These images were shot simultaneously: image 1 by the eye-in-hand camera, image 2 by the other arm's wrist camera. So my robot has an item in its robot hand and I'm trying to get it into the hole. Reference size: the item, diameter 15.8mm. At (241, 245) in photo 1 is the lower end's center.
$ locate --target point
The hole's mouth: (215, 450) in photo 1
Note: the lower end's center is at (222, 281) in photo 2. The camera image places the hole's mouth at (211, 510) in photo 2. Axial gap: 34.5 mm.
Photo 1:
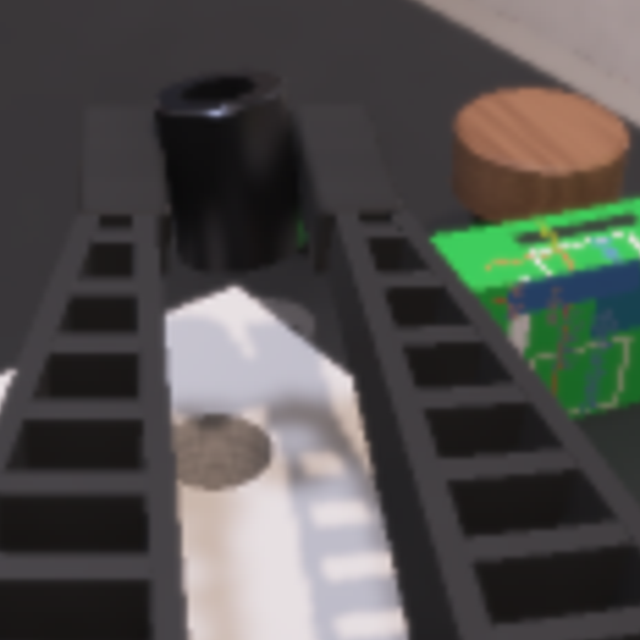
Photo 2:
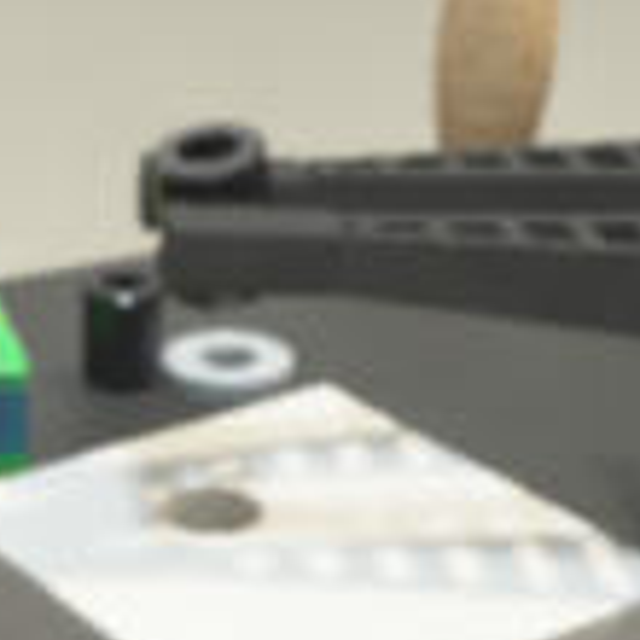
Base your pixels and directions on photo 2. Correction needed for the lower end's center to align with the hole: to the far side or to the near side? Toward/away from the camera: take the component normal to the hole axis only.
Near side
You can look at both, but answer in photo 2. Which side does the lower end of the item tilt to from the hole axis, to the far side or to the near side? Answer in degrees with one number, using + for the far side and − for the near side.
+8
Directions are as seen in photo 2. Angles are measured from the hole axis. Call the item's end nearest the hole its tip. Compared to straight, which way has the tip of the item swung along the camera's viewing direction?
Away from the camera
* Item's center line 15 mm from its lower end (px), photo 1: (224, 132)
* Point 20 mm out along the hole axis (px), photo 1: (215, 337)
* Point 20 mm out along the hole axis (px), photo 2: (217, 385)
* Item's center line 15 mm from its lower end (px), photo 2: (211, 183)
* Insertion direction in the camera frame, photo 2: [0.02, 0.84, 0.54]
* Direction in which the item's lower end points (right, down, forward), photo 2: [0.17, 0.76, 0.63]
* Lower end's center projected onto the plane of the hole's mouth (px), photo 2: (212, 500)
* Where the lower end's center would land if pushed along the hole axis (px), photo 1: (239, 452)
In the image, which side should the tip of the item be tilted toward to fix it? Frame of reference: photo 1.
Left
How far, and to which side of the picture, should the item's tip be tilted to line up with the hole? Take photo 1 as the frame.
8° to the left
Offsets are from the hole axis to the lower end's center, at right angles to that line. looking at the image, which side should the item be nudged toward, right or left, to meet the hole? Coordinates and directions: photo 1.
left
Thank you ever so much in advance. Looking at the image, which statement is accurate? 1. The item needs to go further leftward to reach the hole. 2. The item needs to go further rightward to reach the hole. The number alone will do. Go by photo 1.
1
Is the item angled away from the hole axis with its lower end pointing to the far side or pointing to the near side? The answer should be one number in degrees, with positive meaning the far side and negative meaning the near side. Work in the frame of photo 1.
-8
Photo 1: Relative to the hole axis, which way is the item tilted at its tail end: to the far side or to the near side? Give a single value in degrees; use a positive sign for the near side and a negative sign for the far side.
-8
